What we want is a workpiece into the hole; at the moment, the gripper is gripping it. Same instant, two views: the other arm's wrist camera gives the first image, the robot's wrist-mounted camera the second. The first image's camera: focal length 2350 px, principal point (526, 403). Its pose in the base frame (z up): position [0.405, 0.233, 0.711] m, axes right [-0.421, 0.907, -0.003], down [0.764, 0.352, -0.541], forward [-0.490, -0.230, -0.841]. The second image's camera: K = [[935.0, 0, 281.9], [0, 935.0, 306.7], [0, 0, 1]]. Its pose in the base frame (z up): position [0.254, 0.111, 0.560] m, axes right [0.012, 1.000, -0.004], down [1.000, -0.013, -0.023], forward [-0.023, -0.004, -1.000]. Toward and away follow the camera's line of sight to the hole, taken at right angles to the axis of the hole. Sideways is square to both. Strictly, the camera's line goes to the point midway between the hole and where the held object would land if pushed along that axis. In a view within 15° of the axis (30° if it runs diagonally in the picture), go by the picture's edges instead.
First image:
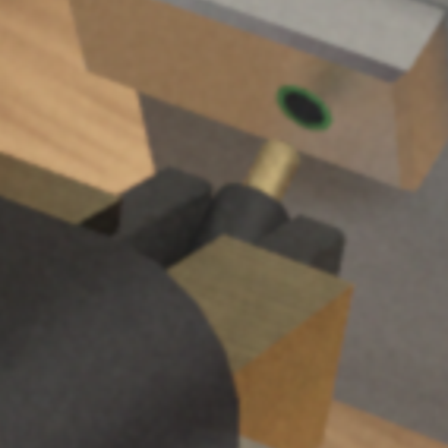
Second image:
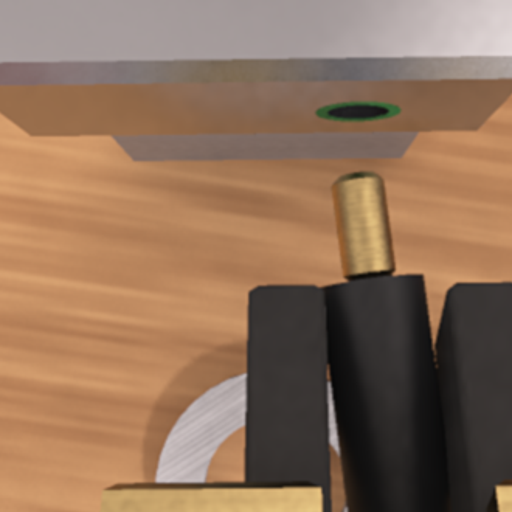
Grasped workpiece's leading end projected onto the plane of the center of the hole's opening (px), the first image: (304, 118)
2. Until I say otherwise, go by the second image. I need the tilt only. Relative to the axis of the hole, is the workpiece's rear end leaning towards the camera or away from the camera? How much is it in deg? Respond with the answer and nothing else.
0°
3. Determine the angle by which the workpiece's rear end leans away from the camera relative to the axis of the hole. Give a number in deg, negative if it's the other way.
0
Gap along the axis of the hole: 6.1 mm
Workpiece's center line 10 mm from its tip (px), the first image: (255, 205)
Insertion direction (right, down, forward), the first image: [0.42, -0.76, 0.49]
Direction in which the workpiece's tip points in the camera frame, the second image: [-0.13, -0.99, 0.04]
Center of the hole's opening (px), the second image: (358, 111)
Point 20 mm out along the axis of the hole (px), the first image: (232, 215)
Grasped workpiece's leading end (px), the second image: (356, 175)
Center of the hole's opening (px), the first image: (303, 108)
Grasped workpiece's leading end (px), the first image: (283, 150)
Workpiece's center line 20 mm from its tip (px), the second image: (382, 368)
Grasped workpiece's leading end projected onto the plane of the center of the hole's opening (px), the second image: (355, 116)
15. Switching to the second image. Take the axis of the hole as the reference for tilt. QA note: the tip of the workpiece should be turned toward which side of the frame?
Right
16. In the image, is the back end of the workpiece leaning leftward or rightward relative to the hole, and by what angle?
Rightward, 7°
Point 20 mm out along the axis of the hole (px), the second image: (360, 310)
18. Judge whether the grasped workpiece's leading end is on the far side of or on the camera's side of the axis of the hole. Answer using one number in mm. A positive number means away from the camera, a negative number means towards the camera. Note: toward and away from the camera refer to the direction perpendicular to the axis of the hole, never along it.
2.1
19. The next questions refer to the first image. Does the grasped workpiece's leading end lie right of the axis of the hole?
Yes
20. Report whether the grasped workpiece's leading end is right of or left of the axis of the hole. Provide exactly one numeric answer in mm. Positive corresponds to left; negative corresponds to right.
-0.8
